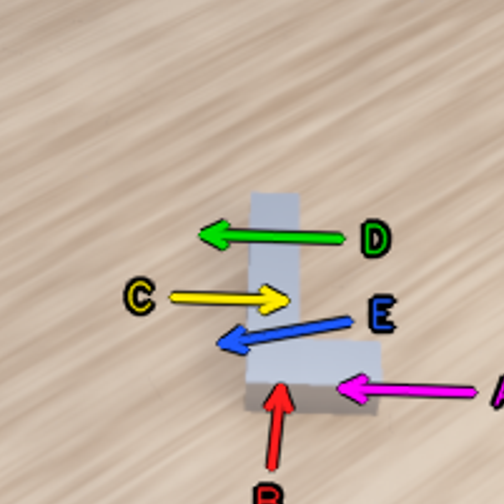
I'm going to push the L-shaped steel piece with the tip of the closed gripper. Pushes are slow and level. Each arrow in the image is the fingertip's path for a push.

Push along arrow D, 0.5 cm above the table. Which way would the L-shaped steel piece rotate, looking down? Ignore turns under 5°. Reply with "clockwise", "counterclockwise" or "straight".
counterclockwise
